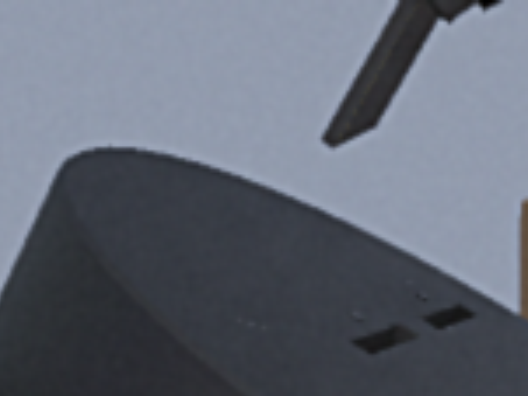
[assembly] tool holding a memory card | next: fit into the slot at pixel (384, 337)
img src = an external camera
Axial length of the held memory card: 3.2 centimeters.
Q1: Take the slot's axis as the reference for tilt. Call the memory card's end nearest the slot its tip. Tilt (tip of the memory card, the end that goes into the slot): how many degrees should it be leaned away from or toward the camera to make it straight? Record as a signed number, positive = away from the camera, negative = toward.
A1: -4°

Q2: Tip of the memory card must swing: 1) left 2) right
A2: 2

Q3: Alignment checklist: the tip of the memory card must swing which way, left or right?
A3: right

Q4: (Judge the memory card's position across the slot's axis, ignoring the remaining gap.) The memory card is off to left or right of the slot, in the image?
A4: Left
